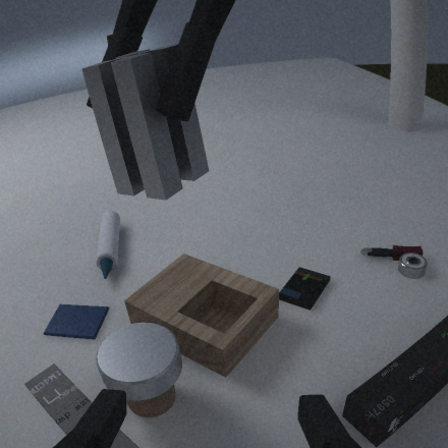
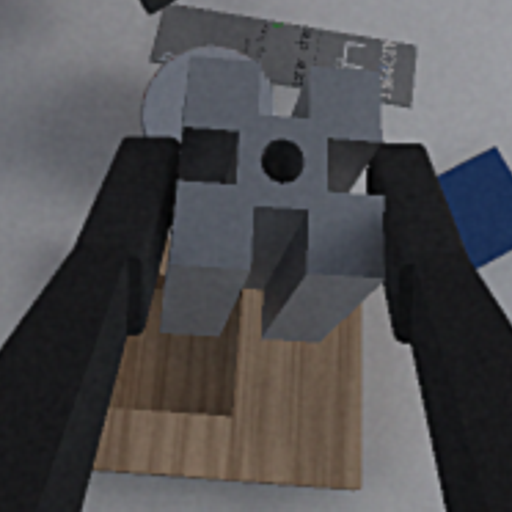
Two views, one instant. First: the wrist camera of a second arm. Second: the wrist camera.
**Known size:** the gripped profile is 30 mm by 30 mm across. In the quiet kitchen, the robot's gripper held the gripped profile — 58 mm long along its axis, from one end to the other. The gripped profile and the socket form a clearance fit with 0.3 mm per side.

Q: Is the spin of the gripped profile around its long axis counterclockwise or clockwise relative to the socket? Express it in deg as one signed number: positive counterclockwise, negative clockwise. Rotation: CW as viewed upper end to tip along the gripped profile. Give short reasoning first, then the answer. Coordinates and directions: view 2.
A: Across its tip, its midline runs from (168, 246) to (320, 257)
Matched to the socket, that would run from (168, 244) to (320, 259)
So it's rolled about 1° counterclockwise
Answer: 1
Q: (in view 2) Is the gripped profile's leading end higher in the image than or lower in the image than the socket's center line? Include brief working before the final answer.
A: Tip at (244, 252), socket at (177, 341)
Gap along the axis ≈ 70.8 mm
Pushed straight in, it lands at (249, 314)
Its miss has a component of 27.1 px toward the top of the picture
Scale that way ≈ 4.39 px/mm
Offset = 27.1 / 4.39 = 6.2 mm
Answer: Higher
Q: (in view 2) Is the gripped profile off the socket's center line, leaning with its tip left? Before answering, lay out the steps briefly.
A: Tip at (244, 252)
50 mm back along its center line: (275, 177)
If it were straight, that would be at (239, 177)
The difference has a component of 36.8 px right
At about 6.51 px/mm, that's 36.8 / 6.51 = 5.7 mm
Its upper end leans asin(5.7 / 50) = 7° that way, so its tip points left
Answer: Yes
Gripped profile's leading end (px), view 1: (163, 182)
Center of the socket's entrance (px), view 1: (217, 305)
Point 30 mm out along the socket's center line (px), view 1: (212, 259)
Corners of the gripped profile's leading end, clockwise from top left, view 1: (117, 193), (161, 167), (209, 171), (166, 200)
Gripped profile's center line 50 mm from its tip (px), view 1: (136, 73)
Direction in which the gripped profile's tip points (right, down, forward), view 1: [0.19, 0.84, 0.52]
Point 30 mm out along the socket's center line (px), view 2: (168, 321)
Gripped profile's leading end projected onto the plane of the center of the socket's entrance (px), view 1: (183, 301)
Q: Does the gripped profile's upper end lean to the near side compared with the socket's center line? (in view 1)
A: No
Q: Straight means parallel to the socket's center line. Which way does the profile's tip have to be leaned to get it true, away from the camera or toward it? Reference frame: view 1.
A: Away
